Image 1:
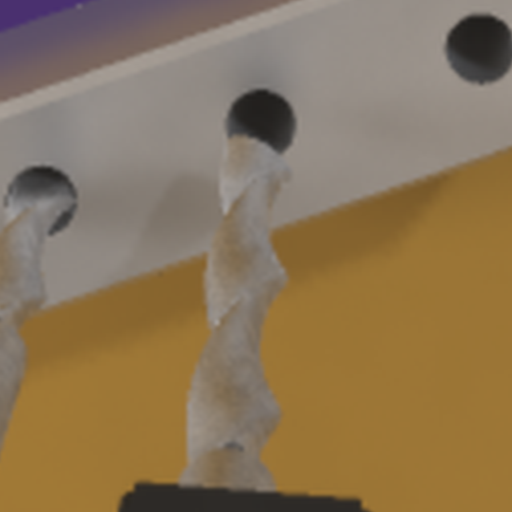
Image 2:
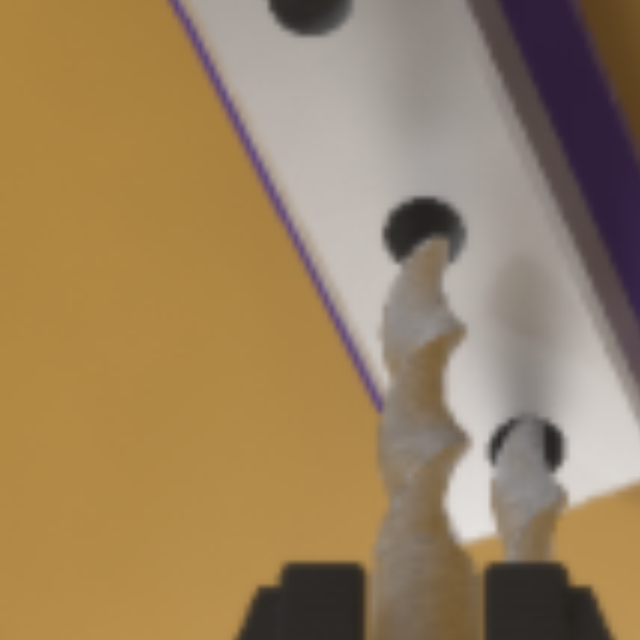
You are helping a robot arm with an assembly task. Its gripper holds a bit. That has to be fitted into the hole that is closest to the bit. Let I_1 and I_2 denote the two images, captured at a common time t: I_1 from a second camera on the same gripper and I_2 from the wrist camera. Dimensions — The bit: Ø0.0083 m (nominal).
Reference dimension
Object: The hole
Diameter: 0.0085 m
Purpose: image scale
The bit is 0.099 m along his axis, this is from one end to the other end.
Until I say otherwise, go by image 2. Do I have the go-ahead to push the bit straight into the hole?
Yes. It's lined up and straight, so slide it straight in.
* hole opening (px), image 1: (261, 125)
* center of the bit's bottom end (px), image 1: (257, 158)
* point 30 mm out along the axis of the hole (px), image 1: (247, 265)
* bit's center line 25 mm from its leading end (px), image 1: (246, 283)
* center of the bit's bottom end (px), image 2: (424, 269)
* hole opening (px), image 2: (424, 235)
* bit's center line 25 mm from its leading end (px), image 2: (424, 392)
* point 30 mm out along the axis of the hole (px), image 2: (424, 375)
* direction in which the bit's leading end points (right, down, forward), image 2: [0.00, -0.50, 0.87]
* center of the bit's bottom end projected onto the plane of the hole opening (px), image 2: (424, 235)
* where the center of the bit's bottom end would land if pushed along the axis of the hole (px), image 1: (261, 125)
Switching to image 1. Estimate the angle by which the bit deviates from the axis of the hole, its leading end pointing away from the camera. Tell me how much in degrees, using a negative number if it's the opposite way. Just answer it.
0
